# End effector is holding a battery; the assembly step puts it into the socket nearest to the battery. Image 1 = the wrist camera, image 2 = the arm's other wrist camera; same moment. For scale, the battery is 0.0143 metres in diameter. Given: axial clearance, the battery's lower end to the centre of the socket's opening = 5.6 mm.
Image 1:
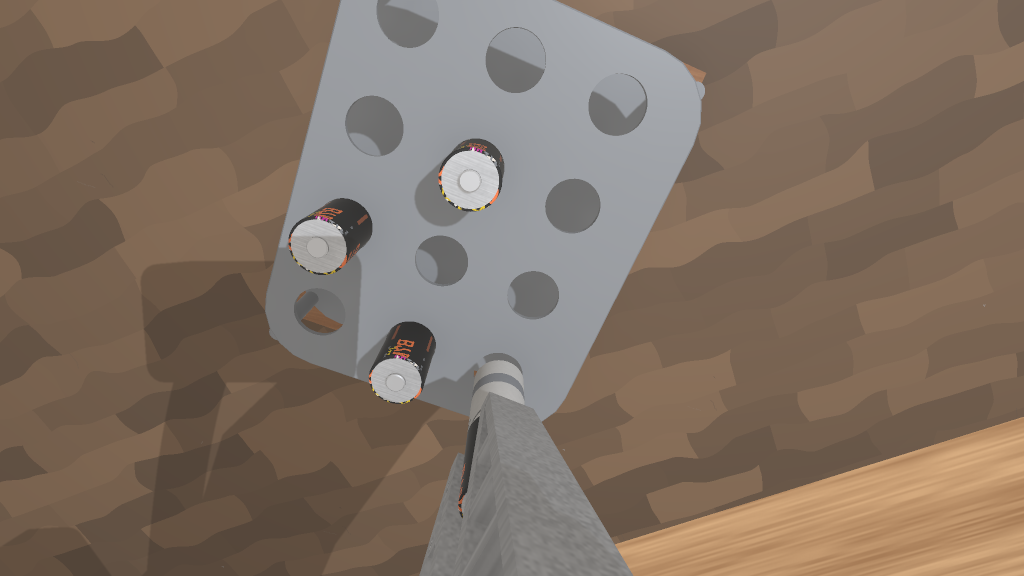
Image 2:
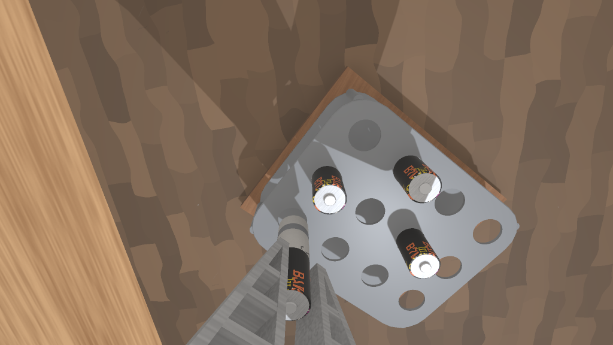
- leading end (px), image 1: [498, 381]
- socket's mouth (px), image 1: [498, 374]
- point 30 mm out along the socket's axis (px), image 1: [495, 436]
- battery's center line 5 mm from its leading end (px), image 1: [498, 390]
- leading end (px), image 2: [293, 228]
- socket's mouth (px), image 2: [292, 221]
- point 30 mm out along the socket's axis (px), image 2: [289, 257]
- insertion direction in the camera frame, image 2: [0.00, -0.35, 0.94]
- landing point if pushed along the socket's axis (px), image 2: [294, 222]
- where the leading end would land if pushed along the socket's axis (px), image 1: [499, 371]

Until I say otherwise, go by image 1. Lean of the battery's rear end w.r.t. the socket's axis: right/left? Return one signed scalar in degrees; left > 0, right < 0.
-0.1

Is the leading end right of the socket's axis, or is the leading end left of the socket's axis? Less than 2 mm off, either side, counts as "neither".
neither

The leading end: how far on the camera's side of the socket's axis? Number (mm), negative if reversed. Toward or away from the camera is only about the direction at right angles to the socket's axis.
0.9
